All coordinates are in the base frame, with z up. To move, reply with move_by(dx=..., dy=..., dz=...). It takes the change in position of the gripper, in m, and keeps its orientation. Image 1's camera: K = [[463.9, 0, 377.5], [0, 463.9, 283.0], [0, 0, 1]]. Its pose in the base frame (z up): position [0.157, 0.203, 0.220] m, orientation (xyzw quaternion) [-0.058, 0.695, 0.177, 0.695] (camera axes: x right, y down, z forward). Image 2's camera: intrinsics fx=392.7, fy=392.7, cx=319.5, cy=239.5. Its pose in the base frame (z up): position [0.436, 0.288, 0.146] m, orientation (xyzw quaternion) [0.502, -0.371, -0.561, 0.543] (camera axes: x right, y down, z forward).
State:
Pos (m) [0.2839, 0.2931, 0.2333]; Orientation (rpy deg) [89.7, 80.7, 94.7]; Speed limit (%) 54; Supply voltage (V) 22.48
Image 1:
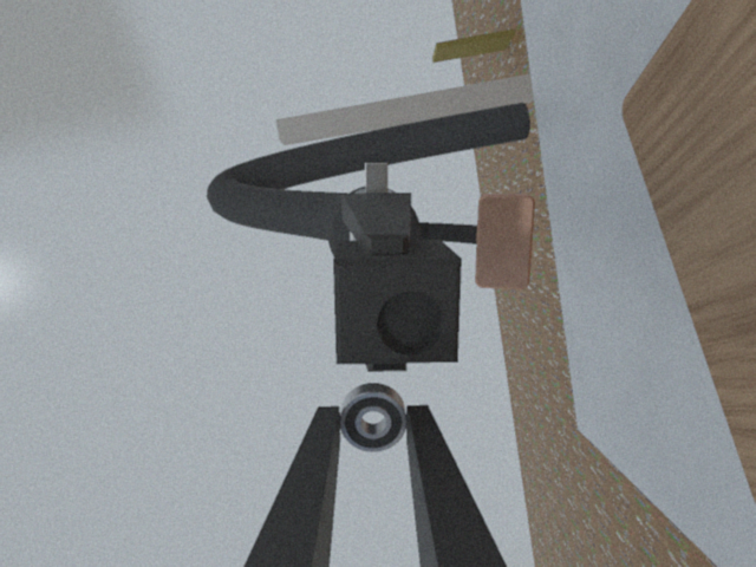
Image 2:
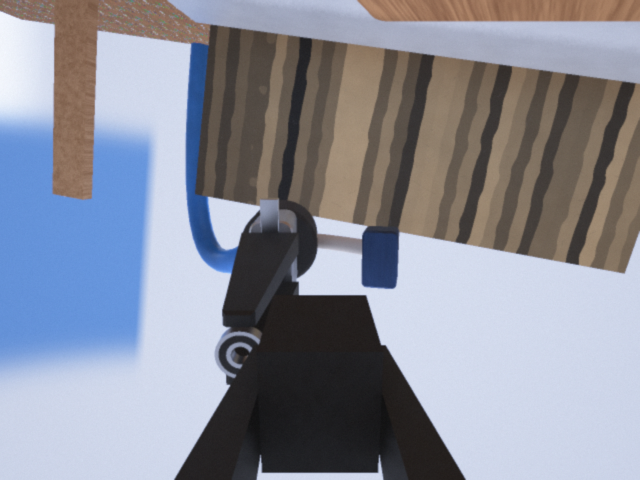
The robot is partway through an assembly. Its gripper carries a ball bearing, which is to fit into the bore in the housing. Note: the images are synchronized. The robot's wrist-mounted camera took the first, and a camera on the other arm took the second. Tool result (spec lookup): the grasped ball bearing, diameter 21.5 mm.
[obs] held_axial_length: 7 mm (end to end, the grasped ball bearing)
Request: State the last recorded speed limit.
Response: 54%
